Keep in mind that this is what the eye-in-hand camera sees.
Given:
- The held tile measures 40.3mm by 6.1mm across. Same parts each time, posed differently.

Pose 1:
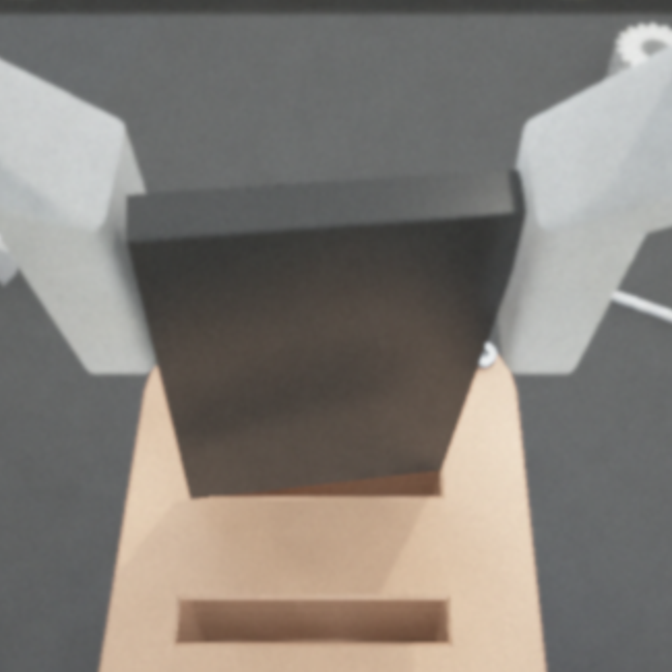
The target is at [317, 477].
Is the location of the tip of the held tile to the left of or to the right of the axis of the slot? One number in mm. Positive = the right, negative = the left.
0
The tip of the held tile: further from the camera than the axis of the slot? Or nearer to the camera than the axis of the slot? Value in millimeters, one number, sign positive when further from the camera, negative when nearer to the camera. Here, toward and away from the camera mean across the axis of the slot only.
0
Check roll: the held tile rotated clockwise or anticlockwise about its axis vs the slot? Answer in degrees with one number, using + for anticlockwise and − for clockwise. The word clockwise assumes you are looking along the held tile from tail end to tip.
9
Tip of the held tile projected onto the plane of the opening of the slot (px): [317, 478]
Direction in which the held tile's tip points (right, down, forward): [-0.08, 0.55, 0.83]

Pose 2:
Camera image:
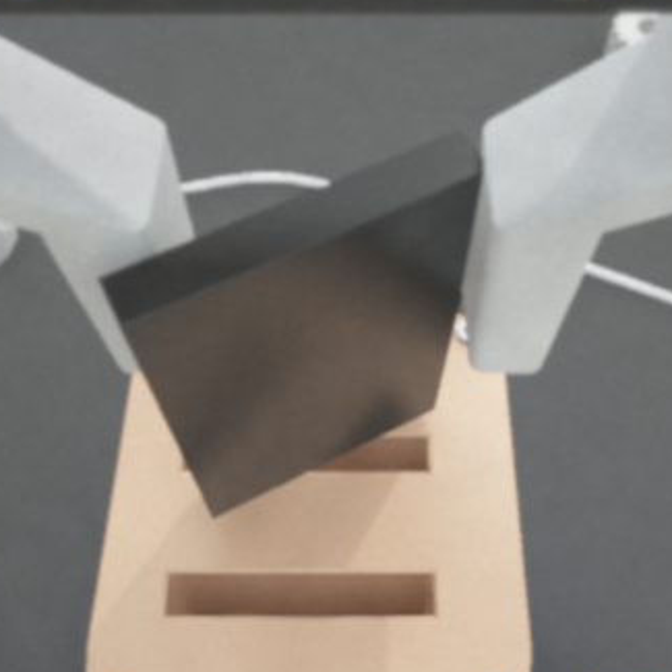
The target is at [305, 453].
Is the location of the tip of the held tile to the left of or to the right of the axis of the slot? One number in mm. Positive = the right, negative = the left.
2
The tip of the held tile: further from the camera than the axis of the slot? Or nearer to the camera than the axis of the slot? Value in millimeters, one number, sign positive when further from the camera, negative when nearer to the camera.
0
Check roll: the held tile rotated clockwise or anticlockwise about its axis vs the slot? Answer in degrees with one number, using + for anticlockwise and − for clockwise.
28
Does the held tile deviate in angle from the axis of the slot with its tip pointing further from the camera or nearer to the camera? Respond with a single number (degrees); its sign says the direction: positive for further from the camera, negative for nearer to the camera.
4
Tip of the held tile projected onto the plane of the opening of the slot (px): [320, 453]
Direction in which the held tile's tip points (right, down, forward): [-0.02, 0.47, 0.88]

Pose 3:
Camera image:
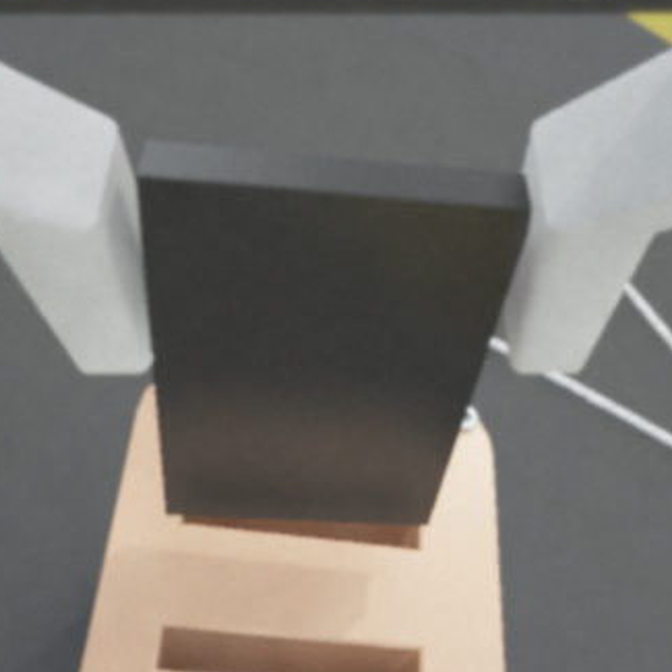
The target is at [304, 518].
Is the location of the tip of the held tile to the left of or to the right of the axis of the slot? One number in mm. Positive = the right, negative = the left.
-1
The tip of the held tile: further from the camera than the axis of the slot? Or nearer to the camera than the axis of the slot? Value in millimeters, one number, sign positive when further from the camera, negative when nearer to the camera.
-4
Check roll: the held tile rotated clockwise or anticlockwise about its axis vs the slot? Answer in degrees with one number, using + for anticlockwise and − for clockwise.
2
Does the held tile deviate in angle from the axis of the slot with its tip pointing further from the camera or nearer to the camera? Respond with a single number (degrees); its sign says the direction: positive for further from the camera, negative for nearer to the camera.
-7
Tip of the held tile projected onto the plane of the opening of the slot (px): [288, 534]
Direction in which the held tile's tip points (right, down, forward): [-0.12, 0.68, 0.72]

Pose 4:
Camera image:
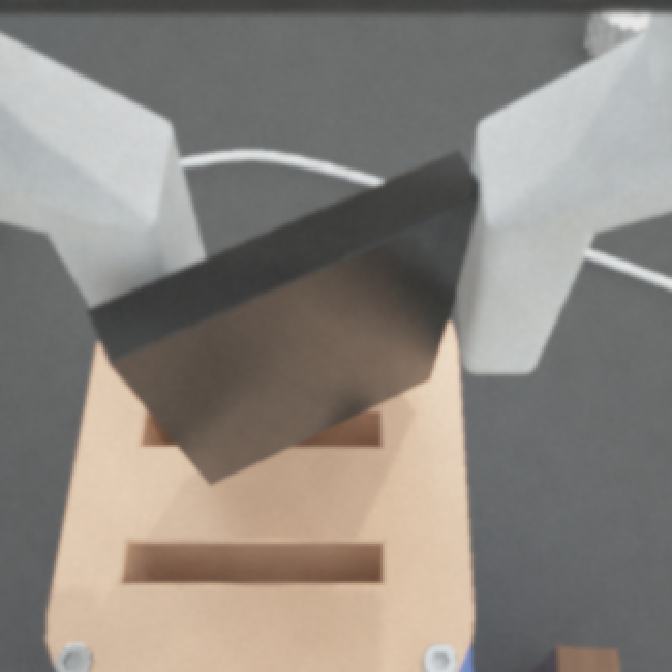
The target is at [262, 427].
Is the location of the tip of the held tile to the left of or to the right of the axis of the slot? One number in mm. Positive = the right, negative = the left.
9
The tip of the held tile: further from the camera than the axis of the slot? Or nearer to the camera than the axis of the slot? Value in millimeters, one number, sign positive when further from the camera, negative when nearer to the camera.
-2
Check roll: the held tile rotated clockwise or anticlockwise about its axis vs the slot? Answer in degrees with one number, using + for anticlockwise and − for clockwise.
27
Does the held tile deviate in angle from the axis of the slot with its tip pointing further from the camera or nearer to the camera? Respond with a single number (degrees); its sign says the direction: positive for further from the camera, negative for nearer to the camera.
10
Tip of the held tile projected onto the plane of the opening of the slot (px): [316, 427]
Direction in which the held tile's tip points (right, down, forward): [-0.02, 0.35, 0.94]

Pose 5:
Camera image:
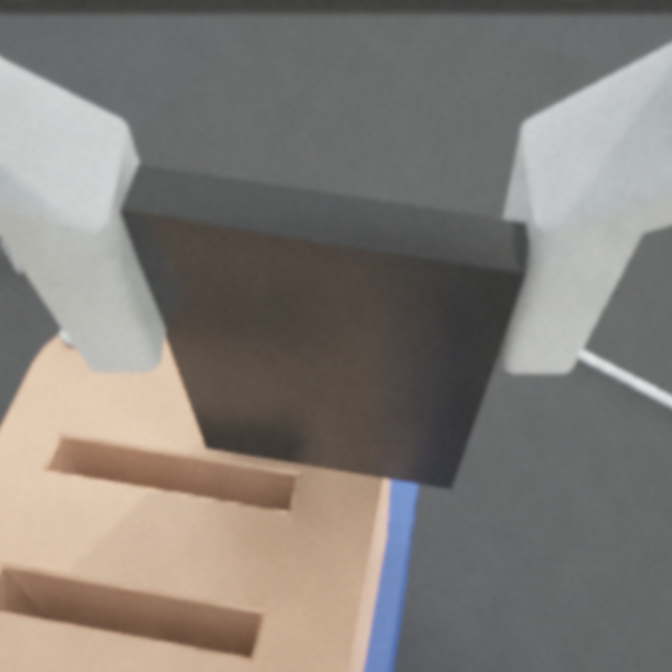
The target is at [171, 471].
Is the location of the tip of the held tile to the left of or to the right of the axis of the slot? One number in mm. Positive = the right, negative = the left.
26
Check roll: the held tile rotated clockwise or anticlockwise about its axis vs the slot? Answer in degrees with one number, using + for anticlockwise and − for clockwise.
1
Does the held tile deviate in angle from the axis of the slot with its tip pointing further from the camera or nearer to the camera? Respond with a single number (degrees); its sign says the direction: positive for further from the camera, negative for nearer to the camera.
8
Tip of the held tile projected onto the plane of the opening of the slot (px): [331, 459]
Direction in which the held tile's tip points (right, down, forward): [-0.03, 0.49, 0.87]

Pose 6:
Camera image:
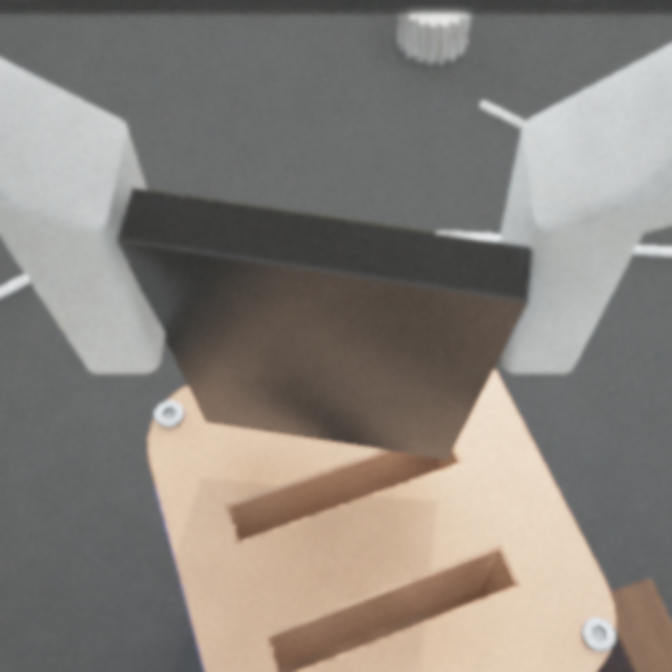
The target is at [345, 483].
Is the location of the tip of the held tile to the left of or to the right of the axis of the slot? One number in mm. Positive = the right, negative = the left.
-2
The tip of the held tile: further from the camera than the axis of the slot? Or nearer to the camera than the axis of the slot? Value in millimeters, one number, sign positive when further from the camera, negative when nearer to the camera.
6
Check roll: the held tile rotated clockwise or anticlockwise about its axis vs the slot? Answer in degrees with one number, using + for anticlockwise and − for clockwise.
-29
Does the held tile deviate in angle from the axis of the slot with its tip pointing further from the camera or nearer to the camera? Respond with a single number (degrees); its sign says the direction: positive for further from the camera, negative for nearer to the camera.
10
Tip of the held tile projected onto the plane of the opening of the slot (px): [331, 453]
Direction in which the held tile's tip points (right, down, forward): [-0.04, 0.38, 0.93]
